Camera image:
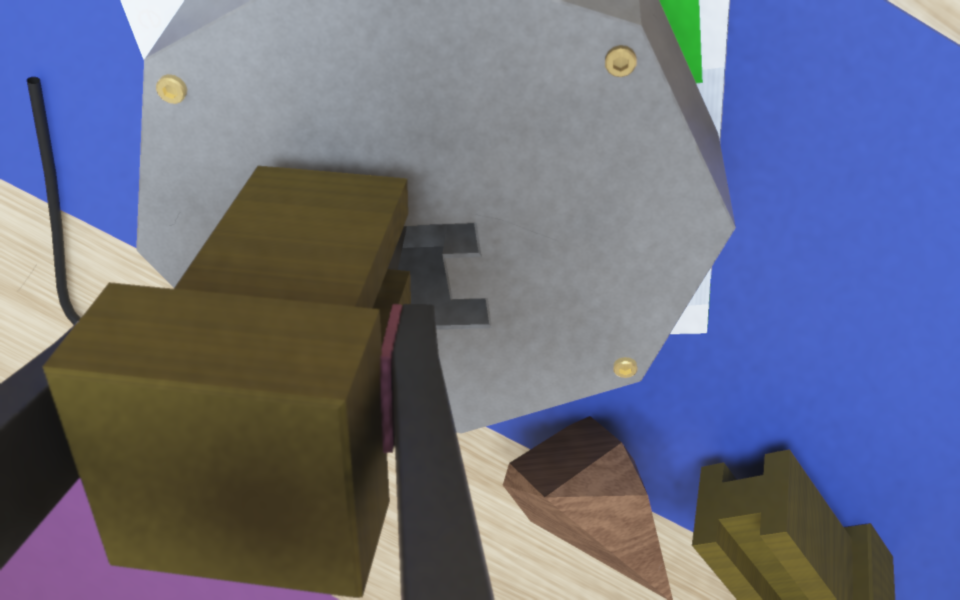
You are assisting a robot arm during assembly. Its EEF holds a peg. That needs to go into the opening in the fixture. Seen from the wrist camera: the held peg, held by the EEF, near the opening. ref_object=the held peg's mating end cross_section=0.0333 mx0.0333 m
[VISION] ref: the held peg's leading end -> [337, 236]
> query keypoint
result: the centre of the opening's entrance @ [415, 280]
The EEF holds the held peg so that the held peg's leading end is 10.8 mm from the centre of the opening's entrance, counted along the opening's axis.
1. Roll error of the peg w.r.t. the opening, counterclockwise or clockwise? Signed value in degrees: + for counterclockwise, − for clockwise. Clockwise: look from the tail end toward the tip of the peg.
-7
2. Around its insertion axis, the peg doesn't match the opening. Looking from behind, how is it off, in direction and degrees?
Clockwise by 7°
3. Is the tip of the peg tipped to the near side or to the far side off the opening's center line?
Far side
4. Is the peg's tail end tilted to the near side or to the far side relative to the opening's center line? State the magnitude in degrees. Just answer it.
Near side, 6°
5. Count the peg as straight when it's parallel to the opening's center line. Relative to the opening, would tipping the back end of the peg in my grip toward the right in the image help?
Yes
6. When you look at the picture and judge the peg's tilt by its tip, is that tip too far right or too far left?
The tip is too far right.
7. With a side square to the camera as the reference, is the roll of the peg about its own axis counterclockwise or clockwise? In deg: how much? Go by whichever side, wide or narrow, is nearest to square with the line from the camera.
Counterclockwise, 25°
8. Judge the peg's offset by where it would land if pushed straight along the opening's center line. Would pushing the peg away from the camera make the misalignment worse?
No
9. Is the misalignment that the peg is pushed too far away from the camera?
No
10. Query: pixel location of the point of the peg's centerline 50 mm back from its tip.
[267, 380]
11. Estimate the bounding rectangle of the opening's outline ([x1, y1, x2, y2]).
[340, 225, 486, 329]
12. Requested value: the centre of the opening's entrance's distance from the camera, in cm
23.8 cm
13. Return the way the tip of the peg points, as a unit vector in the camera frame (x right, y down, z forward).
[0.14, -0.59, 0.80]
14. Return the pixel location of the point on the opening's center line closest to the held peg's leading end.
[409, 309]
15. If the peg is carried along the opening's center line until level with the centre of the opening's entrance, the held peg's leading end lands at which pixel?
[346, 207]
